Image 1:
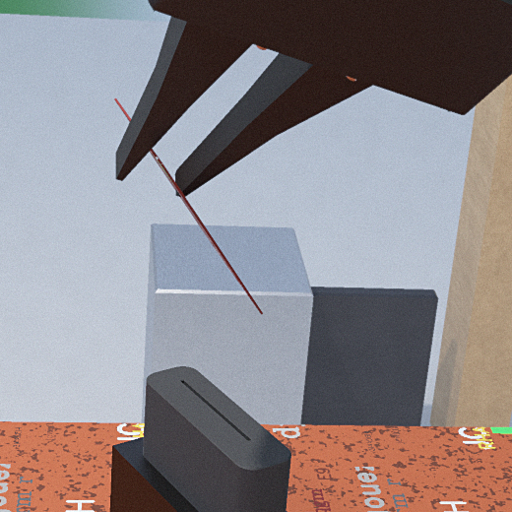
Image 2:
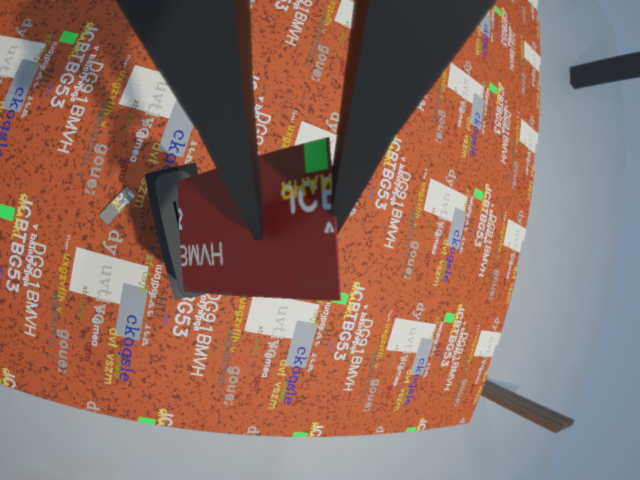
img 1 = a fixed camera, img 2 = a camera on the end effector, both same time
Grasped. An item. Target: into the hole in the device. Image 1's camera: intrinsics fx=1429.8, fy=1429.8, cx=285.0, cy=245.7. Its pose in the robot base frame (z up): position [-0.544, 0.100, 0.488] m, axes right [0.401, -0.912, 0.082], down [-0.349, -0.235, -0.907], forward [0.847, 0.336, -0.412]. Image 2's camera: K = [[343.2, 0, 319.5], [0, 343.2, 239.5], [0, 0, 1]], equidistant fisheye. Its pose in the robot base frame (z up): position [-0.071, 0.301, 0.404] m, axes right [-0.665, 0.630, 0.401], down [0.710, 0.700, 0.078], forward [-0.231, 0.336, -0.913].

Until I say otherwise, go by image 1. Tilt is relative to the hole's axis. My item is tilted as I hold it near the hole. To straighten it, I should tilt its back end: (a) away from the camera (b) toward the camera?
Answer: a
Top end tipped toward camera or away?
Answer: toward
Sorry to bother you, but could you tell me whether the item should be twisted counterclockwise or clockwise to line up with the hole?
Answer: Counterclockwise
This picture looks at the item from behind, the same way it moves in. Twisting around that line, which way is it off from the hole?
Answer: Clockwise.
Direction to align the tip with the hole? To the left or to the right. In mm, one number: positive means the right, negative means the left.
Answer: -5.1
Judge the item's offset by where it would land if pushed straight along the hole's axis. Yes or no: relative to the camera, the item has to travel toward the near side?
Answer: No
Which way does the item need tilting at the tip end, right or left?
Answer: Left
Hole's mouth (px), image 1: (215, 409)
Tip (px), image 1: (237, 278)
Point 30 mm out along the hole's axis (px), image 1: (219, 347)
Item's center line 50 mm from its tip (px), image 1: (181, 195)
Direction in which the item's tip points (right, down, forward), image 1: [0.40, 0.65, 0.64]
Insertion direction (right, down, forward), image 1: [-0.08, 0.91, 0.41]
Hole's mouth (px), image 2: (183, 241)
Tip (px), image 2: (180, 236)
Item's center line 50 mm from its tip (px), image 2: (253, 226)
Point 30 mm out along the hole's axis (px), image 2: (183, 245)
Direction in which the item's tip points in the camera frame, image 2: [-0.84, 0.06, 0.54]
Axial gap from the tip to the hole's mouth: 66.2 mm
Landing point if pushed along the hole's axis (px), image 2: (179, 229)
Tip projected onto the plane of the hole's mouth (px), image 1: (226, 417)
